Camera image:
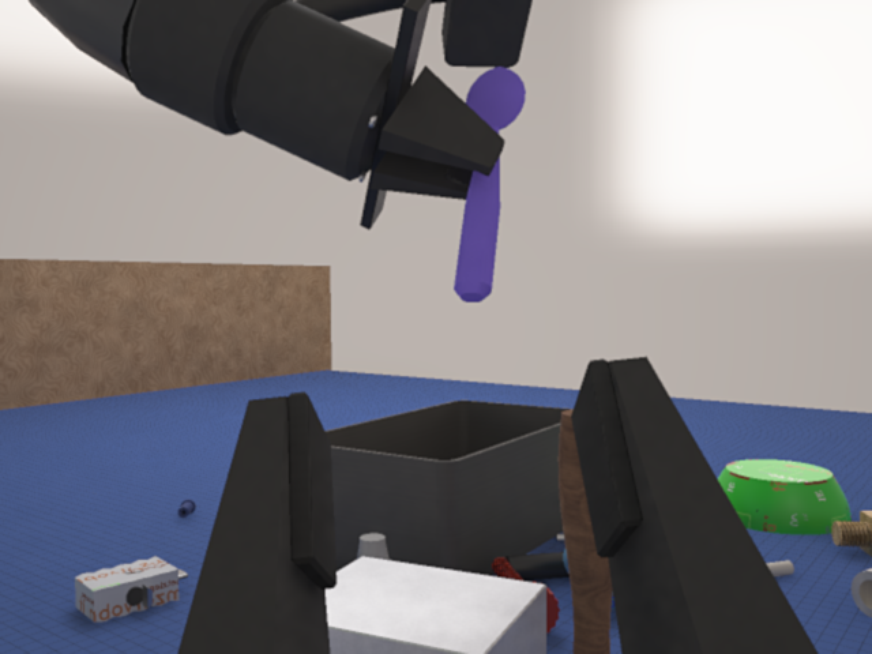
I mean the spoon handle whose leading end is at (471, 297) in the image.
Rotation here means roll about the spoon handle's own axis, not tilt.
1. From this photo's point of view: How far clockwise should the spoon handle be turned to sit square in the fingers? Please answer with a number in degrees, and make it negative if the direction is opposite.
+22.2

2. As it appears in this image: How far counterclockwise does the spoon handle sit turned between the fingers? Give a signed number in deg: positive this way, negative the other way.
+22.2

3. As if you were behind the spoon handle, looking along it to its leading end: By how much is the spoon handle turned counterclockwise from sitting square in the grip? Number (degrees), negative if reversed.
-22.2
